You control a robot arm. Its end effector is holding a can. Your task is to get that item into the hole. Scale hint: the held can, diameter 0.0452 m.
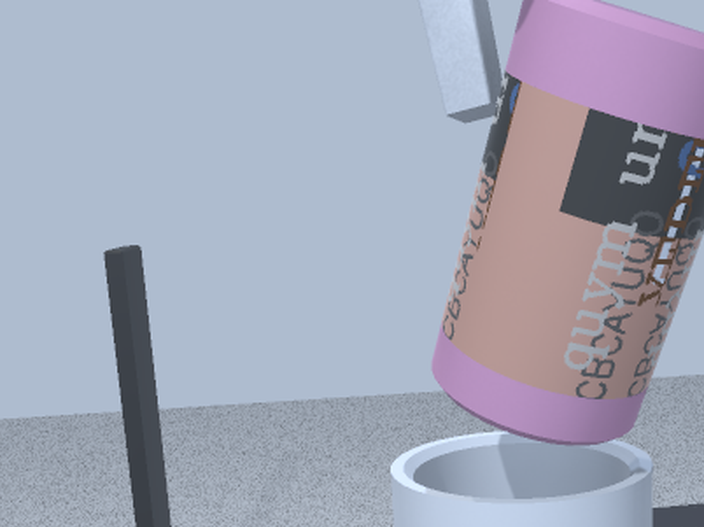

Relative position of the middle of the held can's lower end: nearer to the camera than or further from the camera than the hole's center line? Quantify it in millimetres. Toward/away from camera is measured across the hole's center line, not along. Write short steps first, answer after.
Leading end at (532, 396), hole at (521, 462)
Gap along the axis ≈ 14.9 mm
Pushed straight in, it lands at (533, 462)
Its miss has a component of 1.0 px nearer to the camera
Scale that way ≈ 1.26 px/mm
Offset = 1.0 / 1.26 = 0.8 mm
Answer: nearer, 0.8 mm

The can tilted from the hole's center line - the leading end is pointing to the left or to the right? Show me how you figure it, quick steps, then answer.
Leading end at (532, 396)
50 mm back along its center line: (602, 168)
If it were straight, that would be at (528, 154)
The difference has a component of 71.4 px to the right
At about 5.06 px/mm, that's 71.4 / 5.06 = 14.1 mm
Its upper end leans asin(14.1 / 50) = 16° that way, so its leading end points to the left
Answer: left

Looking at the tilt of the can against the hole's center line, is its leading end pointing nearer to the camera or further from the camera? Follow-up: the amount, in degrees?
further, 13°

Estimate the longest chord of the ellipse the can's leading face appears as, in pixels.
192 px

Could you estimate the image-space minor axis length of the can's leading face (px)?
76 px

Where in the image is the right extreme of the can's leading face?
(623, 418)

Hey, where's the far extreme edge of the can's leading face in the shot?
(536, 361)

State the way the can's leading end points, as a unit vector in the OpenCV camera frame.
[-0.27, 0.87, 0.41]

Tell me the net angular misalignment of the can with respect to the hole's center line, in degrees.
21°

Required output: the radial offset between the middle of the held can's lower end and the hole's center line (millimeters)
2.7 mm
